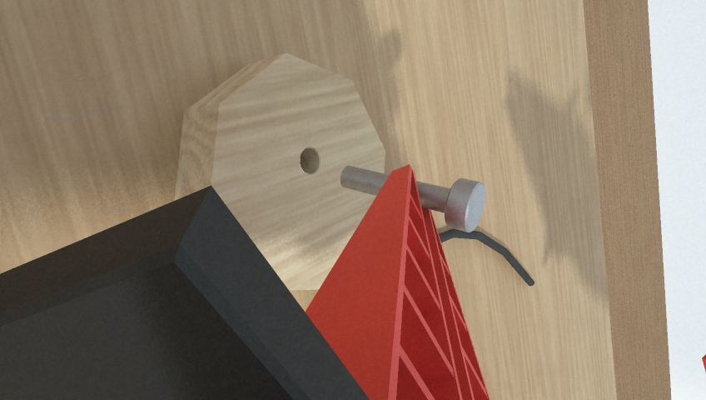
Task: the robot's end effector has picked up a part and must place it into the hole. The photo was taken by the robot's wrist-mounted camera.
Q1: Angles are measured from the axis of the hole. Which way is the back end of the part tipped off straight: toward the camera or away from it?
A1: The back end is tipped away from the camera.
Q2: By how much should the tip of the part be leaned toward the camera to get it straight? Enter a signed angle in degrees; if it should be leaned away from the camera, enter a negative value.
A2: -10.3°
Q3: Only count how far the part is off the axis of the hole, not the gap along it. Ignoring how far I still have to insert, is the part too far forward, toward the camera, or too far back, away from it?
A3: It's too far forward.
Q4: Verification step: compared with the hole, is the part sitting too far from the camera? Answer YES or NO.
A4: NO
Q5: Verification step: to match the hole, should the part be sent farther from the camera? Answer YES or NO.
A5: YES
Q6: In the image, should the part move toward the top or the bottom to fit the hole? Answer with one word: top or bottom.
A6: top
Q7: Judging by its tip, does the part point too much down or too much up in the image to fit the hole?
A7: up
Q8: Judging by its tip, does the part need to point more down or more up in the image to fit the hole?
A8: down
